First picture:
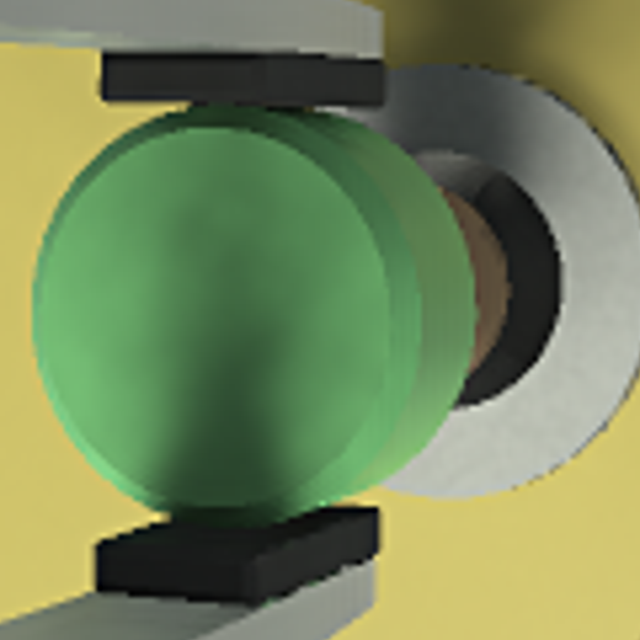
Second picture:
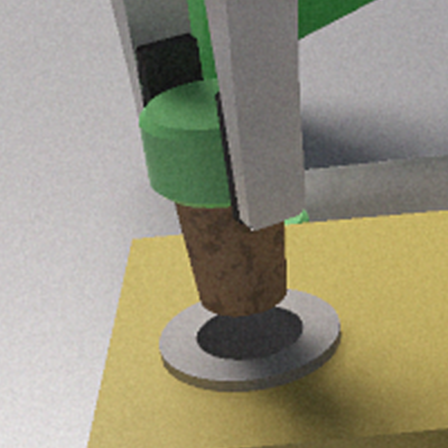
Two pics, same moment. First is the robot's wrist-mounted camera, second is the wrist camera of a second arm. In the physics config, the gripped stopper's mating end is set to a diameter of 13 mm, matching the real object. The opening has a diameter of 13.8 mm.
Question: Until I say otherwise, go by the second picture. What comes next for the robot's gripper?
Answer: It's lined up and straight, so slide it straight in.
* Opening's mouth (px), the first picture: (437, 280)
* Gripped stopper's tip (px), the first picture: (405, 287)
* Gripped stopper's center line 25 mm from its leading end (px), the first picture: (217, 316)
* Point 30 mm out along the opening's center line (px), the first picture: (220, 314)
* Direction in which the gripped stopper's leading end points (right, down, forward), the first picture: [0.39, 0.01, 0.92]
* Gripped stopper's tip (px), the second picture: (243, 294)
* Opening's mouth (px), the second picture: (249, 331)
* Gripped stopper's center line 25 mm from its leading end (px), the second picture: (216, 108)
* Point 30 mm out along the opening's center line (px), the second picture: (217, 112)
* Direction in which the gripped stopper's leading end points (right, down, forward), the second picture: [0.06, 0.85, 0.52]
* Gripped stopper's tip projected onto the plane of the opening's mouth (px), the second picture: (249, 331)
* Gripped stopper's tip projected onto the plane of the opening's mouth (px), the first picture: (438, 282)
